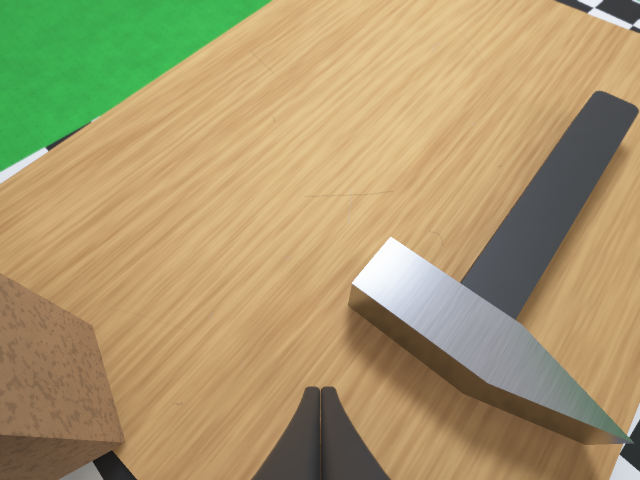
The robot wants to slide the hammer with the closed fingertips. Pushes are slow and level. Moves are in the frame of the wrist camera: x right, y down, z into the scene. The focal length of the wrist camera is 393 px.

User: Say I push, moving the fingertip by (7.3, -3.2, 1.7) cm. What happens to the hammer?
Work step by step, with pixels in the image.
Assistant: The push goes from (320, 400) to (496, 305).
In the image, it goes mostly right.
The center of mass is at (463, 318). Projected to the push's height, it's at (460, 321).
The push's line passes through the center of mass.
Pushing right, through the center of mass, slides it with almost no turn.
Answer: It slides along with almost no turn.

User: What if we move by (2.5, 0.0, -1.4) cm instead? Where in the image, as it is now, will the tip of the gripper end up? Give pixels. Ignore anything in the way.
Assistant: (394, 417)
